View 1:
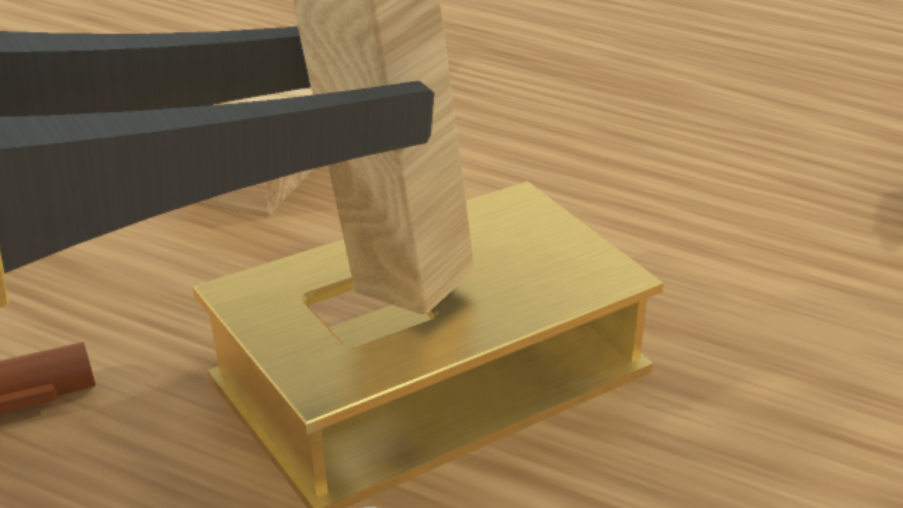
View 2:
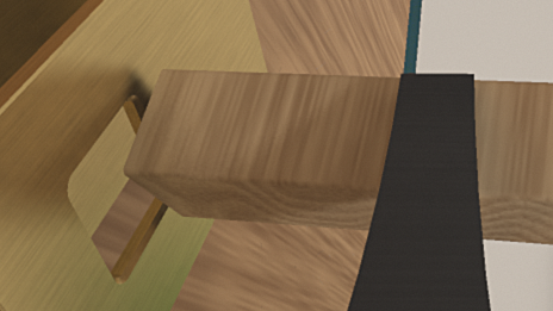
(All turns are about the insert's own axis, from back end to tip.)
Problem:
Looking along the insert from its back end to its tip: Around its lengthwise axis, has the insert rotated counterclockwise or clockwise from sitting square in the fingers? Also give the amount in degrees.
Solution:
counterclockwise, 24°
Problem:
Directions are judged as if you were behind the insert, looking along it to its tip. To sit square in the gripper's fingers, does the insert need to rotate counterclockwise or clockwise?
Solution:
clockwise
